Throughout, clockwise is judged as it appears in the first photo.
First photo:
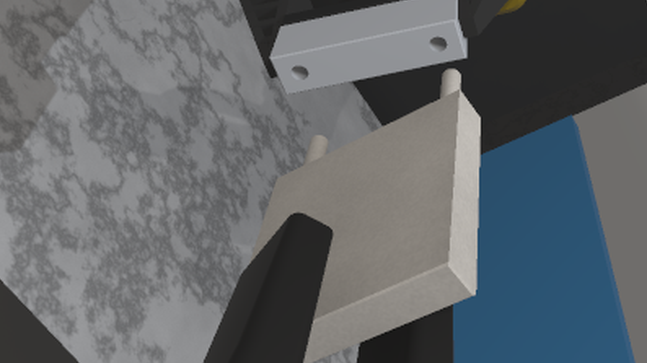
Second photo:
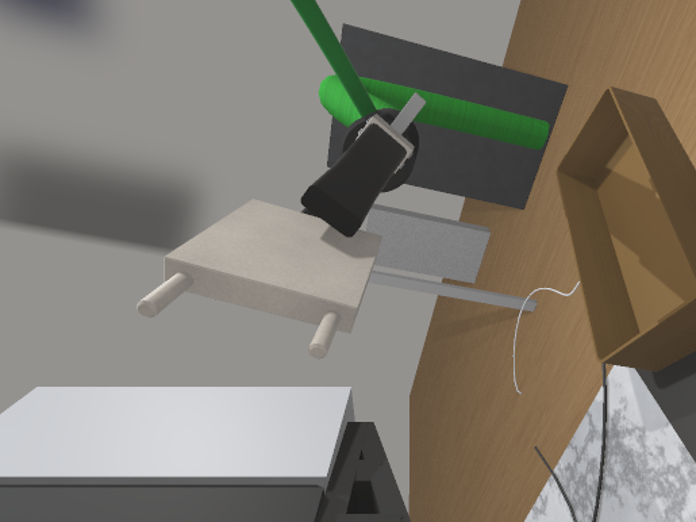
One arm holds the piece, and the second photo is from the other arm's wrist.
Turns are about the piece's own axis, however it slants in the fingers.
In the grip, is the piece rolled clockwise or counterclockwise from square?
clockwise
